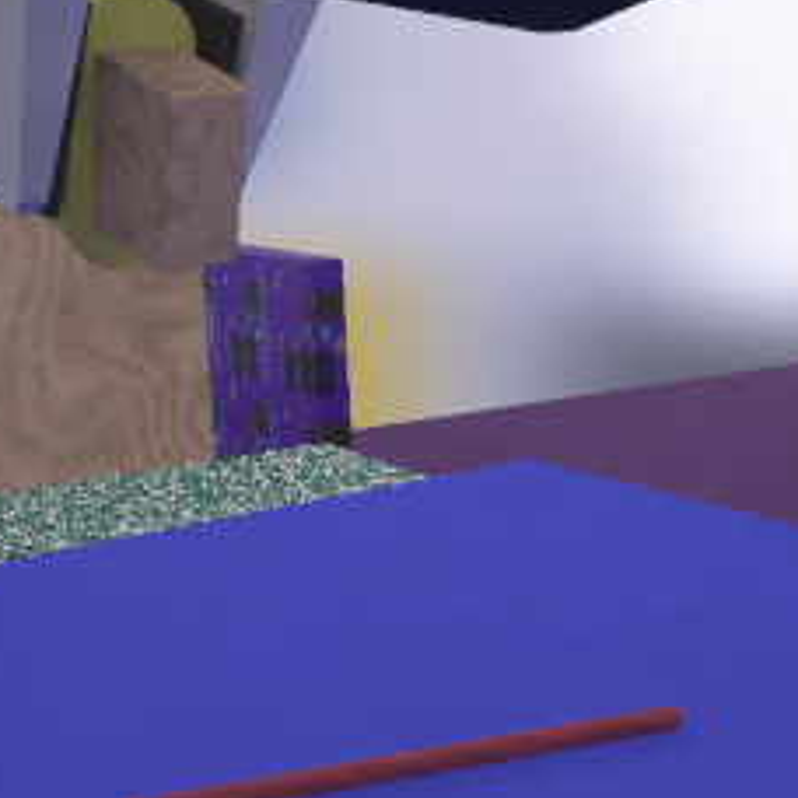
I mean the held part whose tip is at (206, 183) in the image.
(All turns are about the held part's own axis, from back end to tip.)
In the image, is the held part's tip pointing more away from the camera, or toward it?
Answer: Toward
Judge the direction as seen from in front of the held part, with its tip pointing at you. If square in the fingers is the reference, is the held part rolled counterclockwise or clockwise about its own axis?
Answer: Counterclockwise
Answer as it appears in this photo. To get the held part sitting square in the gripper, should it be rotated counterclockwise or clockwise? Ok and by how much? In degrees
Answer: 8 degrees clockwise
